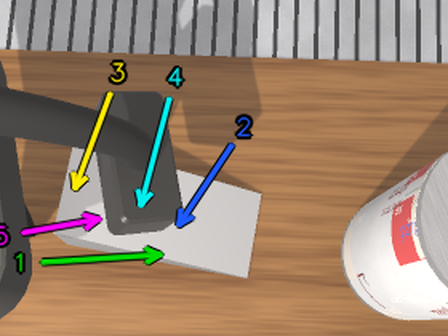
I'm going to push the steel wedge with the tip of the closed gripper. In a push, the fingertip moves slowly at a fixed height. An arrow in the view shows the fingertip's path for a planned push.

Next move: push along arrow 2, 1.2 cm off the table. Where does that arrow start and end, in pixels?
From [231, 145] to [179, 224]

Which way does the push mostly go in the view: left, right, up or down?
down

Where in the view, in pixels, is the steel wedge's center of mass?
[137, 209]

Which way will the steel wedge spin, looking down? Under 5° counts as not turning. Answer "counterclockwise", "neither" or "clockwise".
clockwise
